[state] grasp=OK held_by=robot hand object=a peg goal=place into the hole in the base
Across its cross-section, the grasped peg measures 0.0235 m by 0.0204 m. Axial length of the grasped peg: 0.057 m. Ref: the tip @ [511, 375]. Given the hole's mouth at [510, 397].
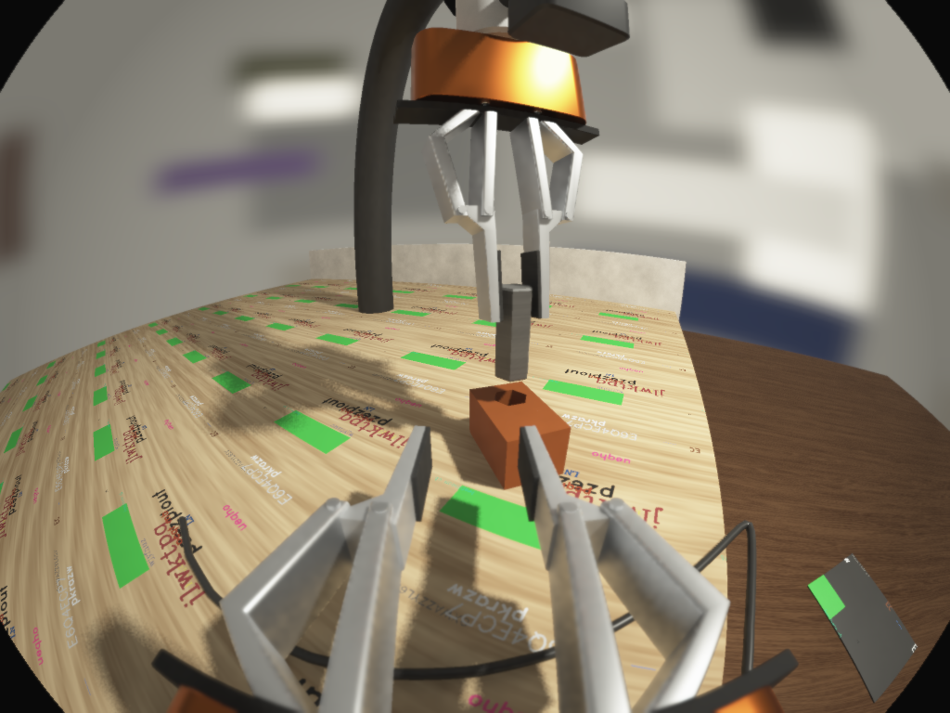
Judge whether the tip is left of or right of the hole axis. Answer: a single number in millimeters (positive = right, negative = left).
0.1

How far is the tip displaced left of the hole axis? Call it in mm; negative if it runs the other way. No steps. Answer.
-0.1

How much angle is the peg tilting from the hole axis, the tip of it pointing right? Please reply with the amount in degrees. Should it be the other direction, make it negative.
0
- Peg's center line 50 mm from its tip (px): [514, 298]
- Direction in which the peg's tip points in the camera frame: [0.00, 0.93, 0.36]
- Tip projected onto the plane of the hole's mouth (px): [510, 397]
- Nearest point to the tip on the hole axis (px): [511, 375]
